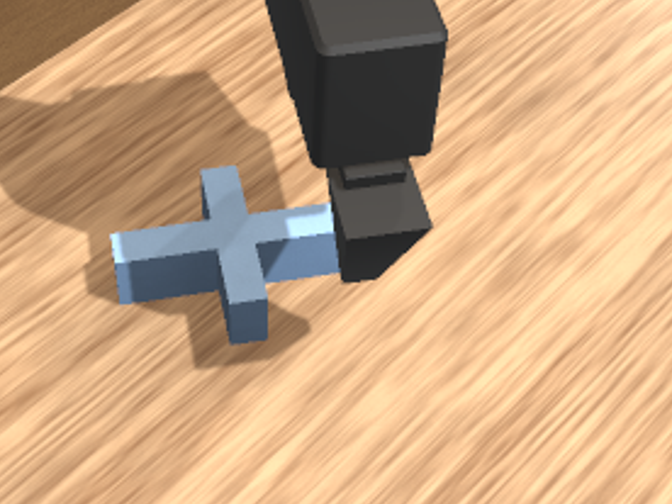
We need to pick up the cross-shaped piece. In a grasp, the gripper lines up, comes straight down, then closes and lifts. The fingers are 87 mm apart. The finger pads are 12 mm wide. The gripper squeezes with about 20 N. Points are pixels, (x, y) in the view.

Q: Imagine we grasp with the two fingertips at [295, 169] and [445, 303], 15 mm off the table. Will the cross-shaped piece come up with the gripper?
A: No
